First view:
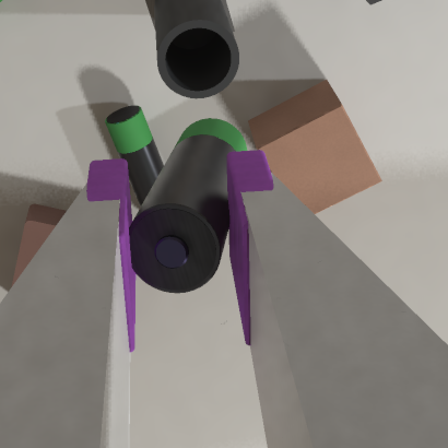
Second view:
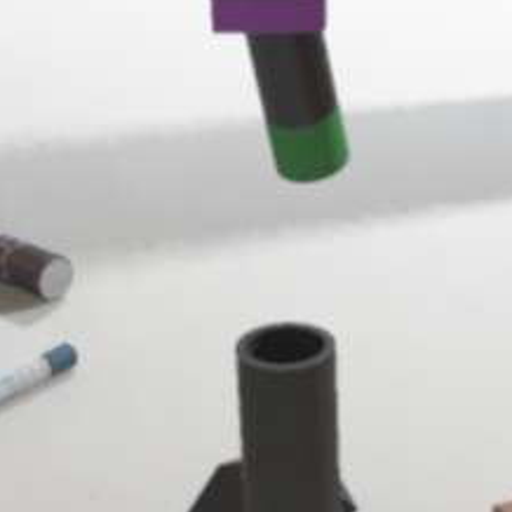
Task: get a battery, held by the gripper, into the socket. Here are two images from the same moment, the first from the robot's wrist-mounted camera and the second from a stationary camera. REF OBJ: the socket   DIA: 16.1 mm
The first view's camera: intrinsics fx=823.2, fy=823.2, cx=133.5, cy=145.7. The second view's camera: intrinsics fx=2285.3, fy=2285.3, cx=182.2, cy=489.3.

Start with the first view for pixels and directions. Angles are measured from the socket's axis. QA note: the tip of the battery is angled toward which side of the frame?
Right

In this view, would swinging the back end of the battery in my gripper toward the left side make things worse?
Yes

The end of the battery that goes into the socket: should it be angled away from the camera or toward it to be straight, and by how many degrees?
Toward the camera, 10°

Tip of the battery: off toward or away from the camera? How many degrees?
Away, 10°

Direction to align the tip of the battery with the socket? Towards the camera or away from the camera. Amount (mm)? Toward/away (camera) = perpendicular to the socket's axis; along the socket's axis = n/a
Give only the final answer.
Towards, 7 mm

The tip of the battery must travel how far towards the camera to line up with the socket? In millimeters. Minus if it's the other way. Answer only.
7

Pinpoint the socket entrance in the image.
(198, 60)

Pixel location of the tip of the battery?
(212, 151)

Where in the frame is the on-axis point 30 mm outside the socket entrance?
(207, 104)

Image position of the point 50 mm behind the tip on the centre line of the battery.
(172, 250)

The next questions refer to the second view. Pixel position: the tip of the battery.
(313, 162)

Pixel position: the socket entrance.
(285, 345)

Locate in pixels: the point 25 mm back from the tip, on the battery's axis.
(288, 49)

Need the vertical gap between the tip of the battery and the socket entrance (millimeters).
39 mm

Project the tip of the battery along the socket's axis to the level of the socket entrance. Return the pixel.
(319, 344)

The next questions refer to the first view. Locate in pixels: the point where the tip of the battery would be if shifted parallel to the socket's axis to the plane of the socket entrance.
(199, 85)

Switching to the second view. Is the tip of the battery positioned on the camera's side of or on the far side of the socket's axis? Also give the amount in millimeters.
0 mm

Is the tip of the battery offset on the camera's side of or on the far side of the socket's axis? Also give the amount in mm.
0 mm
